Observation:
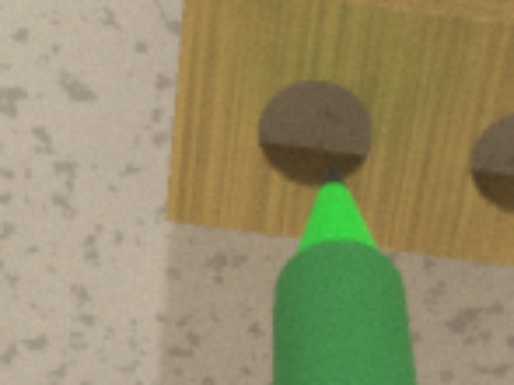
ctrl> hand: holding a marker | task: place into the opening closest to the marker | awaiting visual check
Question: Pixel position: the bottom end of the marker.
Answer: (332, 171)
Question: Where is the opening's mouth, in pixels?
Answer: (315, 135)
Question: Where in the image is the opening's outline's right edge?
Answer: (373, 137)
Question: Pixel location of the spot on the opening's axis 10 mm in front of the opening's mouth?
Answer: (313, 162)
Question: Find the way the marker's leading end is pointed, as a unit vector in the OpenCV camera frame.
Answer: [-0.04, -0.54, 0.84]
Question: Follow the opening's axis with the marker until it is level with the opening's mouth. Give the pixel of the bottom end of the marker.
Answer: (332, 162)
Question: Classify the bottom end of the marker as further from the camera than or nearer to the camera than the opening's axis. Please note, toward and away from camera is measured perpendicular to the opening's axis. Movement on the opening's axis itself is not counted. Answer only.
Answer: Further
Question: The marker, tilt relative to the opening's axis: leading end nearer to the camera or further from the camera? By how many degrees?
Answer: 2 deg nearer
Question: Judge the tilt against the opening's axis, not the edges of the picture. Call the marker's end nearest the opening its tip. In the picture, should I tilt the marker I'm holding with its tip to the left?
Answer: No
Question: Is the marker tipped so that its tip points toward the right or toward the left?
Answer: Its tip points toward the left.
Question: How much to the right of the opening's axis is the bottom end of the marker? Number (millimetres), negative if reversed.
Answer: 2.8
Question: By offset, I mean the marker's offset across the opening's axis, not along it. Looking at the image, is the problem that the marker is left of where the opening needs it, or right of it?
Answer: It's right of it.
